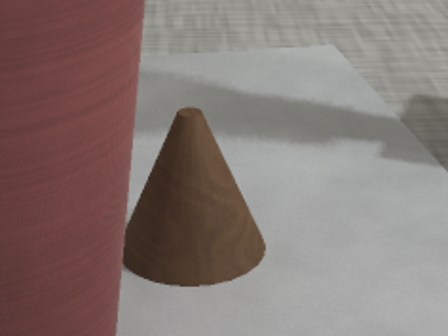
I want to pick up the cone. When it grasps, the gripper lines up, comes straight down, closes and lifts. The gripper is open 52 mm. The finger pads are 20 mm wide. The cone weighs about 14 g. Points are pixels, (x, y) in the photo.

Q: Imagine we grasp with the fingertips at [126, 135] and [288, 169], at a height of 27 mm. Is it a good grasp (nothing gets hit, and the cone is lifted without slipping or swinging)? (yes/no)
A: yes
